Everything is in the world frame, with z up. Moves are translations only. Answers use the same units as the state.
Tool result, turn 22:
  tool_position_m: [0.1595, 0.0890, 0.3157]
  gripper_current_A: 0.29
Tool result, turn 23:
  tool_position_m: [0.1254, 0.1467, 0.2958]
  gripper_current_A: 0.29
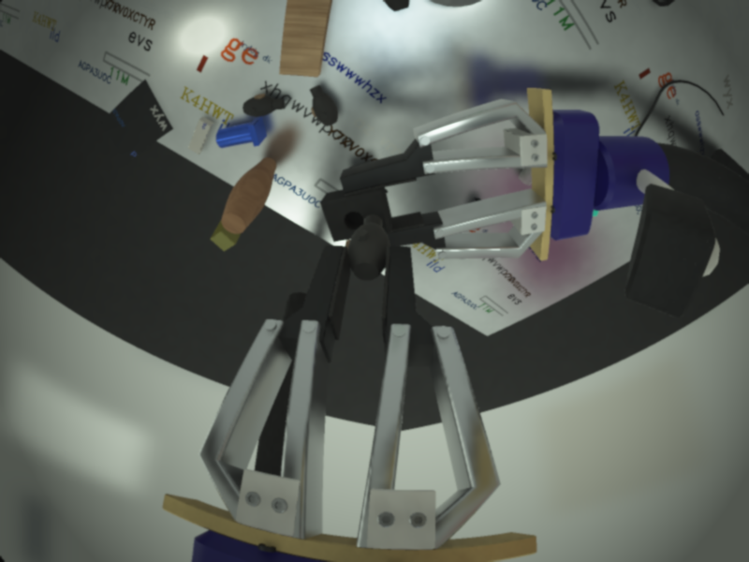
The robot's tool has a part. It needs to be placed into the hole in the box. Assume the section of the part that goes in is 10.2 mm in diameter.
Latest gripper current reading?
0.29 A

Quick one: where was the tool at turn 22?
[0.1595, 0.0890, 0.3157]
